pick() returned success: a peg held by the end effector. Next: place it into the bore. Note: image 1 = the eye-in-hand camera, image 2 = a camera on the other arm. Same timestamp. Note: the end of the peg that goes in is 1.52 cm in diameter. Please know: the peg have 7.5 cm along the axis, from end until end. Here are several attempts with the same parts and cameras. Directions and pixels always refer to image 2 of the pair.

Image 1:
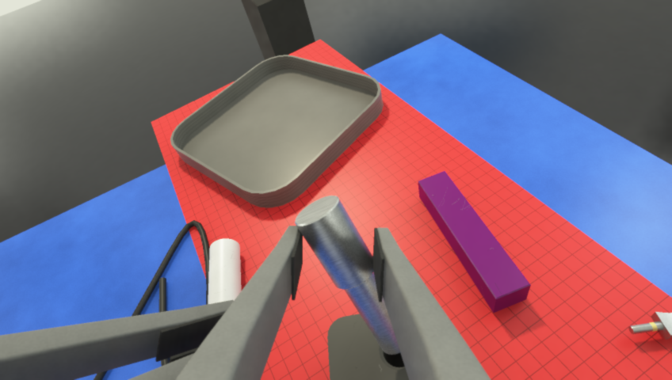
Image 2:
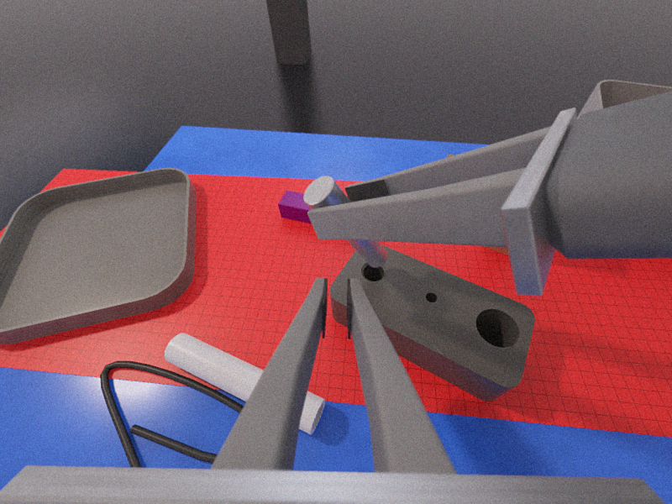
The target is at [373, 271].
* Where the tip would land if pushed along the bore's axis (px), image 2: [377, 271]

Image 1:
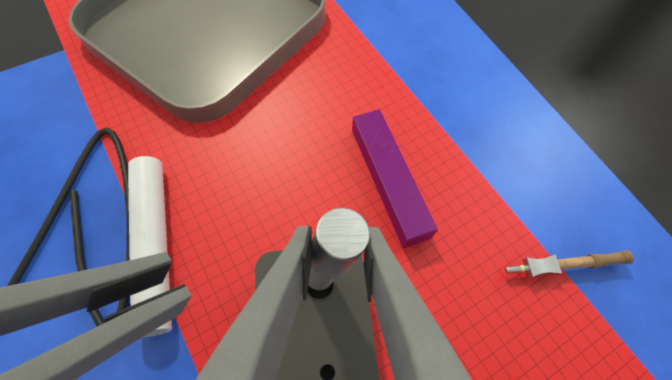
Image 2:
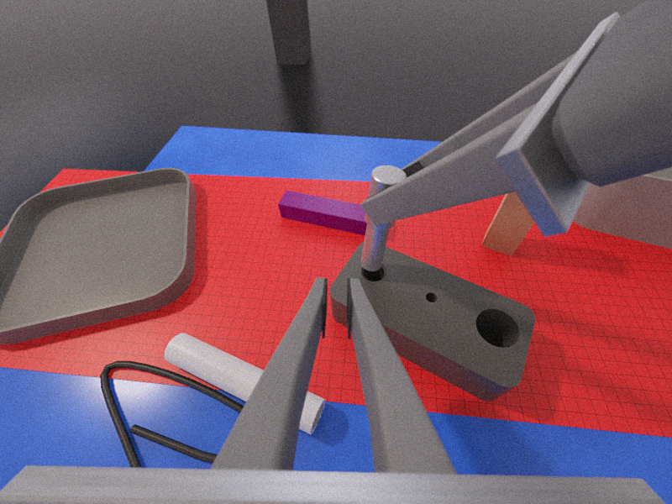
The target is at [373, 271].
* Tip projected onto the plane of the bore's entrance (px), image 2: [370, 269]

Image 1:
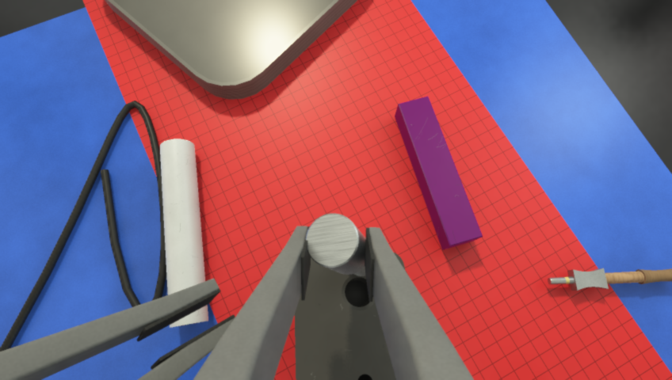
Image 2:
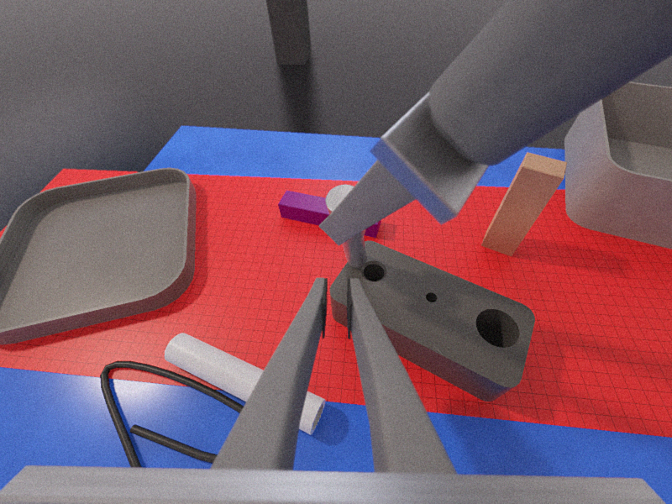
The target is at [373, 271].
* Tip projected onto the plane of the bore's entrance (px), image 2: [357, 260]
